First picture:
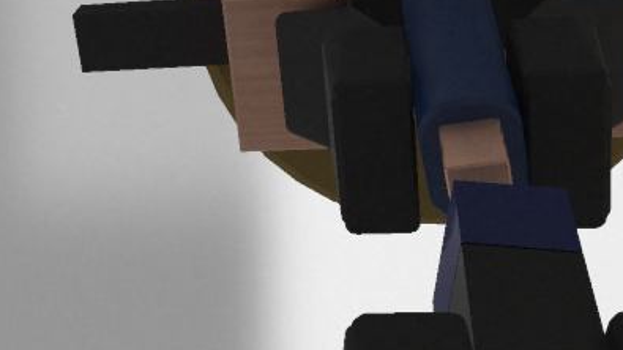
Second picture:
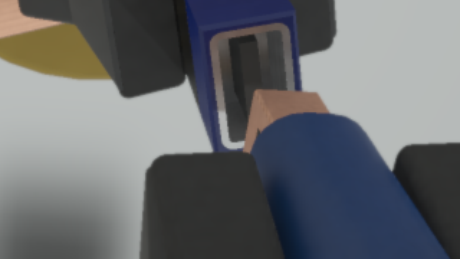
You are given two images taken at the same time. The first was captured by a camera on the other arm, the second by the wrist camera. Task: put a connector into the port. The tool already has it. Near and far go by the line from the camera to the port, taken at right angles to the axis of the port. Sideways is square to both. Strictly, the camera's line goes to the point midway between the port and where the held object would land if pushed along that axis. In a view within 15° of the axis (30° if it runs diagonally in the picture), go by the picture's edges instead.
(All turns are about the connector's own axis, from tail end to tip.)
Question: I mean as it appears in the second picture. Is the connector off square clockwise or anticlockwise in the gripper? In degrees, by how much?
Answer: 6.3 degrees clockwise
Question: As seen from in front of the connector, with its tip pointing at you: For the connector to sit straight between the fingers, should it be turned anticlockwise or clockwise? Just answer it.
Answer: clockwise
